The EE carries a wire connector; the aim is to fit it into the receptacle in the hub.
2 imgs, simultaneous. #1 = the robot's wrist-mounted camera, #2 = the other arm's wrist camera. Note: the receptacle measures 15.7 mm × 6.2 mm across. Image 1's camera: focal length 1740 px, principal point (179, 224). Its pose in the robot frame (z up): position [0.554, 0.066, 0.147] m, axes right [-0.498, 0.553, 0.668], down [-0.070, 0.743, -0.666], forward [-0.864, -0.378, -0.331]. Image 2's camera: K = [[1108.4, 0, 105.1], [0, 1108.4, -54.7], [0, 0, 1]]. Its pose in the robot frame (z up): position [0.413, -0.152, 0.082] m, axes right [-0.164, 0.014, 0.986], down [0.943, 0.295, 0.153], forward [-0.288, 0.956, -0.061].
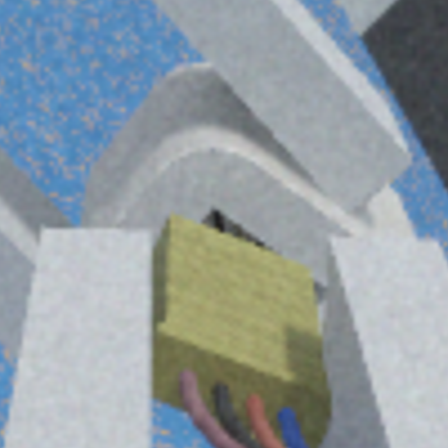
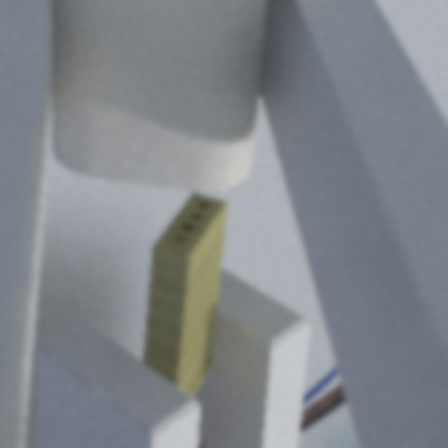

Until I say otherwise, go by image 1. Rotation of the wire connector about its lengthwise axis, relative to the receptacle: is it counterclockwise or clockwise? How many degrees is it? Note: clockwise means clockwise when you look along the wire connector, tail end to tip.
Counterclockwise, 14.5 degrees
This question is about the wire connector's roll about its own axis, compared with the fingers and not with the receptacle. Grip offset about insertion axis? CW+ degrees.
+20.6°
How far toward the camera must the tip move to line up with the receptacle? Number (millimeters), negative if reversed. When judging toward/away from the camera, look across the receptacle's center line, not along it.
-6
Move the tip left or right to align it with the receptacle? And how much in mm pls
Right, 2 mm
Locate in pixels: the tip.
(229, 262)
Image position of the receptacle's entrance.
(254, 271)
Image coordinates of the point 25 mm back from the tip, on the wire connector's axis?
(235, 373)
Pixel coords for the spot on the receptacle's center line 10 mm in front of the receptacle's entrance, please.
(260, 307)
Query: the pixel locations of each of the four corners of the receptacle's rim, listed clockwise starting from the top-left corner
(213, 207), (330, 291), (294, 334), (177, 251)
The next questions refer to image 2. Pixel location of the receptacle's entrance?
(185, 132)
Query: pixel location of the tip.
(191, 221)
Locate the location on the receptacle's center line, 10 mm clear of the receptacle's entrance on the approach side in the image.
(181, 192)
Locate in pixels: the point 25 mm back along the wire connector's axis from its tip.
(177, 364)
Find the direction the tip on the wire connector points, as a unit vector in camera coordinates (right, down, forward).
[0.05, -0.93, -0.36]
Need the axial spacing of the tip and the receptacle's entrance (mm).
11 mm
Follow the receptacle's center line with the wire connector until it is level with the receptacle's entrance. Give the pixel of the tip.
(195, 154)
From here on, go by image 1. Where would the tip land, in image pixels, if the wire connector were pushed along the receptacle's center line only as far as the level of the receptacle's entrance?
(225, 225)
